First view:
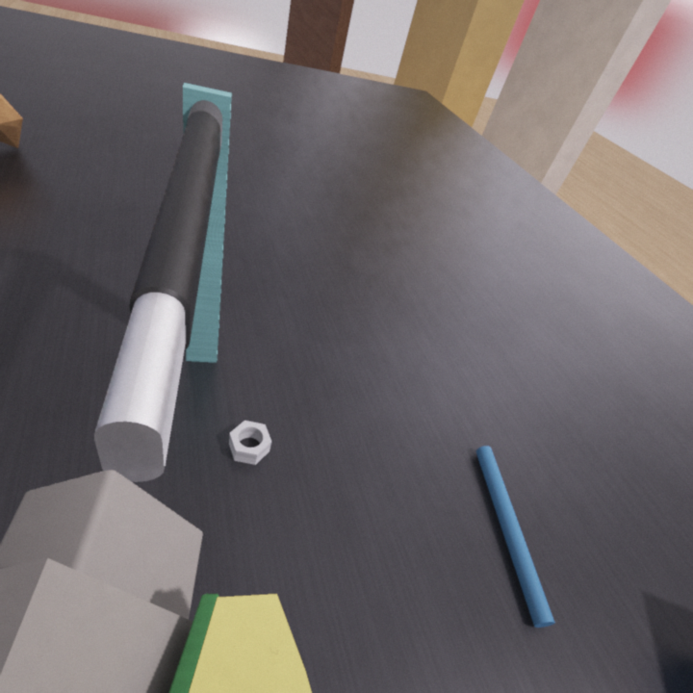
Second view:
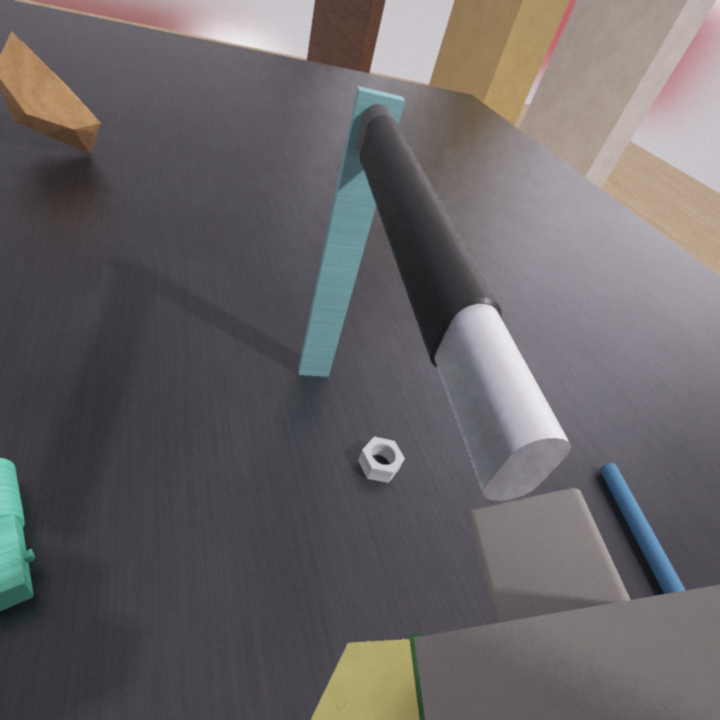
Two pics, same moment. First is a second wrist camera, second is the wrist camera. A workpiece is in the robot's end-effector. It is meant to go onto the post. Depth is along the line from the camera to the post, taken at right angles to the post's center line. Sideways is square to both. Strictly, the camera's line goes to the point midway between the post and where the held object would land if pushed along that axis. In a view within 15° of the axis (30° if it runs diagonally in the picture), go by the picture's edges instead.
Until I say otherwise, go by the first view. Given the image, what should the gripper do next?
Tilt the workpiece's back end 4° right, pivoting on its leading end. Turn it 32° clockwise, as seen from its back end. Move the workpiece 1 mm left and 4 mm to the near side. Then push it straight on.
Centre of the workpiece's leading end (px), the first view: (122, 513)
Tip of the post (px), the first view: (131, 454)
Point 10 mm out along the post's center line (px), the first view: (115, 524)
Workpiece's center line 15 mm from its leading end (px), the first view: (82, 643)
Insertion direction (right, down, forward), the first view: [-0.14, -0.71, 0.69]
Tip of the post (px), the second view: (524, 471)
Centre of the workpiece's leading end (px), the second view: (527, 533)
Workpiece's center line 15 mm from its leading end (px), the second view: (573, 668)
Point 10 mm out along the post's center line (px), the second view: (557, 545)
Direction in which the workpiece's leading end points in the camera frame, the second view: [-0.07, -0.69, 0.72]
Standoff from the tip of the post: 7 mm
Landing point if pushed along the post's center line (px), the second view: (509, 488)
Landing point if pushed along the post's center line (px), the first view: (132, 470)

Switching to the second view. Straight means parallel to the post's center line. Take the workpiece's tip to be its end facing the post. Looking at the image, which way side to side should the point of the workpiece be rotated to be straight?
Left

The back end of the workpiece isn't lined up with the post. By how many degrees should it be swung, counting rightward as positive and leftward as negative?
+3°
